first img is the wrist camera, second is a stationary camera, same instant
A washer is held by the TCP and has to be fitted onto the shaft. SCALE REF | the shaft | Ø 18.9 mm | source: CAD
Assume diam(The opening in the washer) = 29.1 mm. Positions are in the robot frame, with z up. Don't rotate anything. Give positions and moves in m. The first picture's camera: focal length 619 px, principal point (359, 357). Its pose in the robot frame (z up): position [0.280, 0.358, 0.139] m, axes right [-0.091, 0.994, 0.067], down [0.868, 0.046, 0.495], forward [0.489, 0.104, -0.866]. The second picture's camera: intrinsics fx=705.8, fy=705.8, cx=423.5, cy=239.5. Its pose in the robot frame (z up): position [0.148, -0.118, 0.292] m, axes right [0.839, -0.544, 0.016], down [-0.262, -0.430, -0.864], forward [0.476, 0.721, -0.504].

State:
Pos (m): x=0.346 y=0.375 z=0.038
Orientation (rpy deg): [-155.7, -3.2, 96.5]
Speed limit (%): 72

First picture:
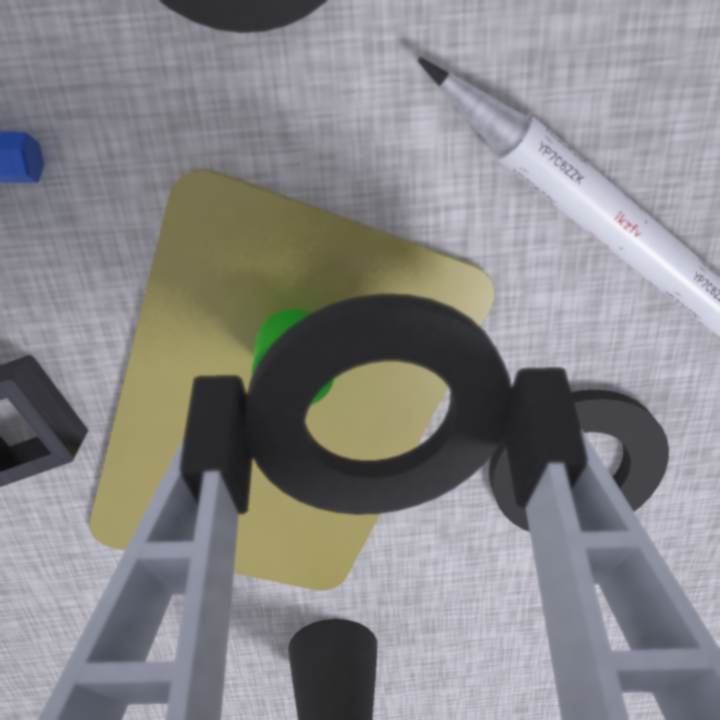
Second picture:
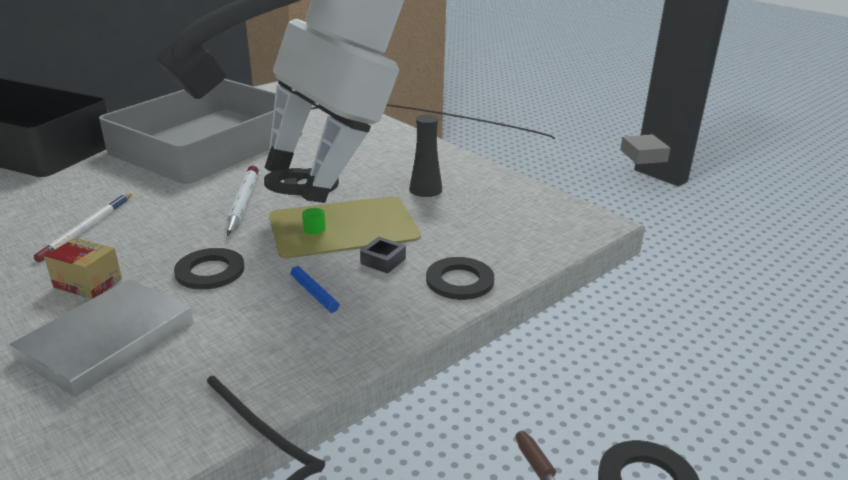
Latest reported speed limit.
72%

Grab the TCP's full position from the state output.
x=0.346 y=0.375 z=0.038

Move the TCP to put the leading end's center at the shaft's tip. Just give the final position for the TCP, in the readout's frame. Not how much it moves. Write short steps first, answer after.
Now at x=0.346 y=0.375 z=0.038
Move by x=0.006 y=-0.017 z=-0.021
x: 0.346 + 0.006 = 0.352
y: 0.375 - 0.017 = 0.358
z: 0.038 - 0.021 = 0.017
=> x=0.352 y=0.358 z=0.017

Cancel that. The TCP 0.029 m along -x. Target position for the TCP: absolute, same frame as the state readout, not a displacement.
x=0.317 y=0.375 z=0.038
